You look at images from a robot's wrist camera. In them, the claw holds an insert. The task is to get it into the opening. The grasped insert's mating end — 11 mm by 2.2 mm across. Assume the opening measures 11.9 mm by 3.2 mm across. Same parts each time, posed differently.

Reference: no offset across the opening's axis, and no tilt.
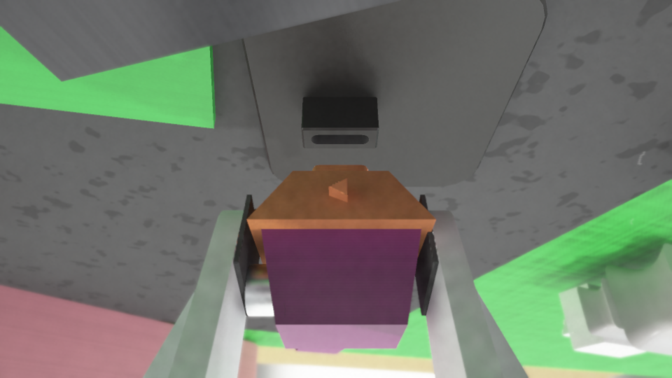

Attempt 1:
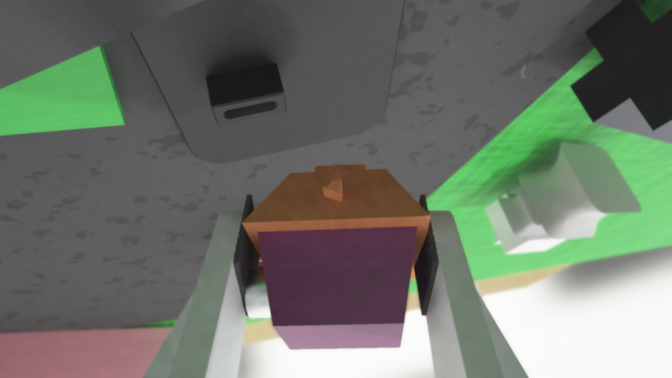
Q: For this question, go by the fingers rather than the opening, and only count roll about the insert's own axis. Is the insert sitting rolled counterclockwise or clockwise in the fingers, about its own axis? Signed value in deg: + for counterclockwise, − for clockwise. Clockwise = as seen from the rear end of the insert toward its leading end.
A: +5
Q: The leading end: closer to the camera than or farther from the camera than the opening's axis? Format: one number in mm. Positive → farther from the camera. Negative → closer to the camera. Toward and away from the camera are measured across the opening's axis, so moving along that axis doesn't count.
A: 0
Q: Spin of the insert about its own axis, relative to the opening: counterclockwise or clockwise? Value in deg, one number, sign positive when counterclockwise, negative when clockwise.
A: +5
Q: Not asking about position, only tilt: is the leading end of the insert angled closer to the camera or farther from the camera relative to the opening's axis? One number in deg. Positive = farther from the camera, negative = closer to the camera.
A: +6
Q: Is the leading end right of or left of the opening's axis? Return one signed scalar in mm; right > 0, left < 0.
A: +15
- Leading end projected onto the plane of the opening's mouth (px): (316, 92)

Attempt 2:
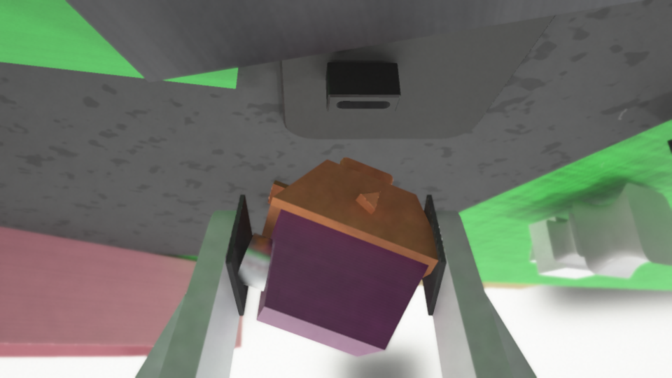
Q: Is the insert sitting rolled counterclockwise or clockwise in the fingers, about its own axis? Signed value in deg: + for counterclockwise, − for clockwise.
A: -14
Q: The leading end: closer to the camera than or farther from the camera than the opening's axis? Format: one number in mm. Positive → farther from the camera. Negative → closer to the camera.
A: -5
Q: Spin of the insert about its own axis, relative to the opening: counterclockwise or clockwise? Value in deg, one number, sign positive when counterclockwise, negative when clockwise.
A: -9
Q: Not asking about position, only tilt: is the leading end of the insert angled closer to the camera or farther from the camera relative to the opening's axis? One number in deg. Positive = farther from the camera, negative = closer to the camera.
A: +8
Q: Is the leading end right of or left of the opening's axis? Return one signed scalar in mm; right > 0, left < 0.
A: 0
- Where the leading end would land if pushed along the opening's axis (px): (362, 93)

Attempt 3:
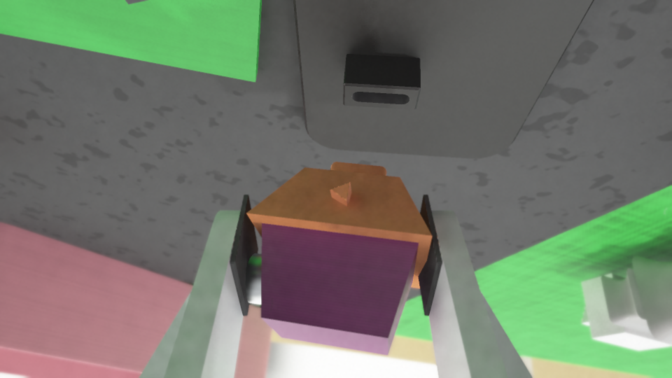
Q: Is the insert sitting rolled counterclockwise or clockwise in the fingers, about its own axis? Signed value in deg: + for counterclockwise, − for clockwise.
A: +6
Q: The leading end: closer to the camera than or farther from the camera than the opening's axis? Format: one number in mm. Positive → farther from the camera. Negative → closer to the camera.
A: +3
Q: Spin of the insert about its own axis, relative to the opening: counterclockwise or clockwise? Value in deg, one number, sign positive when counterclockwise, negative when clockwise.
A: +5
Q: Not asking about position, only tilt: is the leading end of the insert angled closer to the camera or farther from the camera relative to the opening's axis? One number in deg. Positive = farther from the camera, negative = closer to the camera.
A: -2
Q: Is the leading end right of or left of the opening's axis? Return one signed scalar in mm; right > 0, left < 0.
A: -4
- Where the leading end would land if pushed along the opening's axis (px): (363, 105)

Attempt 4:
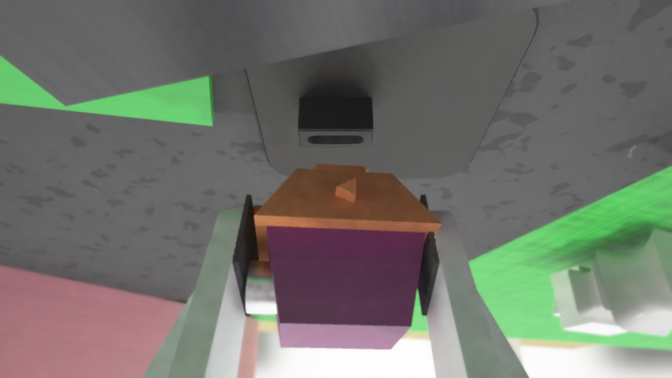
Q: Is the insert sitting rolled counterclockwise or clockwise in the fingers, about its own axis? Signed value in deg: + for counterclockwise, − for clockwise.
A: -5
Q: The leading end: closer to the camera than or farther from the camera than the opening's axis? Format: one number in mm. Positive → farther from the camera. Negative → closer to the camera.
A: -2
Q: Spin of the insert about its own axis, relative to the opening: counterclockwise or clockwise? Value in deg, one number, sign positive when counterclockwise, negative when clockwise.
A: -5
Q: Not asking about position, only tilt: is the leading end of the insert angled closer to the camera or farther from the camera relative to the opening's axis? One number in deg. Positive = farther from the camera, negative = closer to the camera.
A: +4
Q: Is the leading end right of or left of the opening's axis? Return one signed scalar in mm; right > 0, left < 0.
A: +1
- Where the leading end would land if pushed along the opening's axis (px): (339, 133)

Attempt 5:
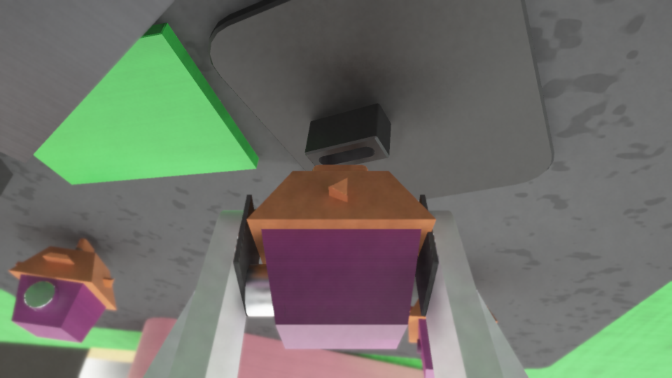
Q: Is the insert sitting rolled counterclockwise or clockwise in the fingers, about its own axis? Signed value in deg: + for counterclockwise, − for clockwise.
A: 0
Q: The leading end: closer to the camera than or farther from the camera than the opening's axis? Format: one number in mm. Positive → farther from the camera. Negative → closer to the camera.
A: +2
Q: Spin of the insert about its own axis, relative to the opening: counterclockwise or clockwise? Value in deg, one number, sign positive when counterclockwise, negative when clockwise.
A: -27
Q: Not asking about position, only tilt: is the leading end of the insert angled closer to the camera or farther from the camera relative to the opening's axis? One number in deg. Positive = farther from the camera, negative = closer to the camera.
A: -1
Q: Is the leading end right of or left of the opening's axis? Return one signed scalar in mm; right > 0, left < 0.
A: -1
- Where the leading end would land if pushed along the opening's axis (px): (340, 162)

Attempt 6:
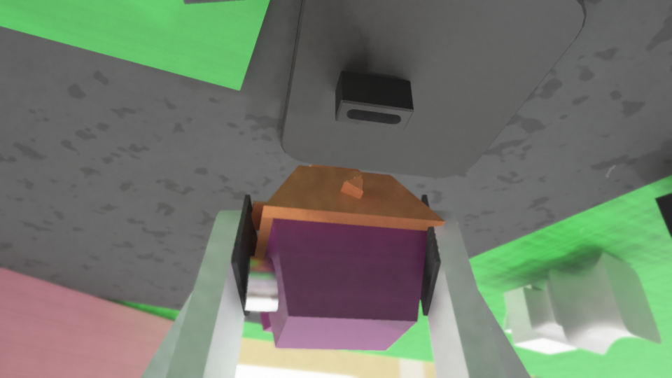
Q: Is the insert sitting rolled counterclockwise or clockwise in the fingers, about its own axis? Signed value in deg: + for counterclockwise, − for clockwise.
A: -13
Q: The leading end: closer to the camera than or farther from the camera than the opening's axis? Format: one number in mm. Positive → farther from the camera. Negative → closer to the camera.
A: +1
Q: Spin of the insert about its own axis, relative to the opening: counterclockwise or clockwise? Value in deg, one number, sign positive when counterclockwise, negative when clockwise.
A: -2
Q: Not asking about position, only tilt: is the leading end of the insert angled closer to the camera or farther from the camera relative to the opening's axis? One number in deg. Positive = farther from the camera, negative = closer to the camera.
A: +3
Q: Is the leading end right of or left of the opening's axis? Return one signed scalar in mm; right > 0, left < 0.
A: -8
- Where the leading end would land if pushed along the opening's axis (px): (334, 120)

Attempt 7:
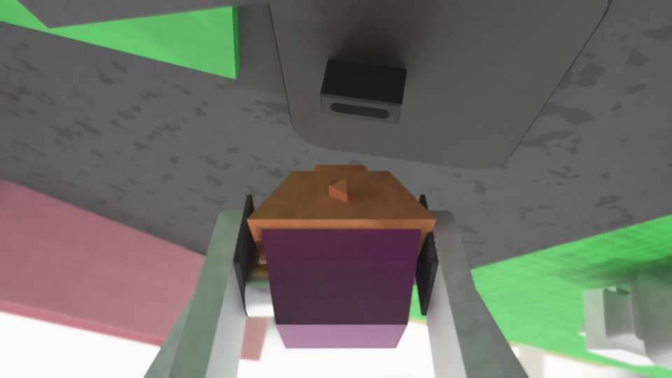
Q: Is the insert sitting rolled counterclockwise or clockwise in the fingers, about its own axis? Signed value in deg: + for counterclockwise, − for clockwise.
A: 0
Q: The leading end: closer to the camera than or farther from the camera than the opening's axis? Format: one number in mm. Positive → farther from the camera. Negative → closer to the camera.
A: +7
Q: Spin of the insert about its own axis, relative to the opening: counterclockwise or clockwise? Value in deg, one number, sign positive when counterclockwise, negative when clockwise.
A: -1
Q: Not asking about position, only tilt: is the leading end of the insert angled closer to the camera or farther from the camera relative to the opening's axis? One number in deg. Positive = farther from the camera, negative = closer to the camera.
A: +8
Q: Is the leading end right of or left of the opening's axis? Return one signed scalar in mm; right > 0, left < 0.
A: -2
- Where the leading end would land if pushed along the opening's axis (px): (348, 127)
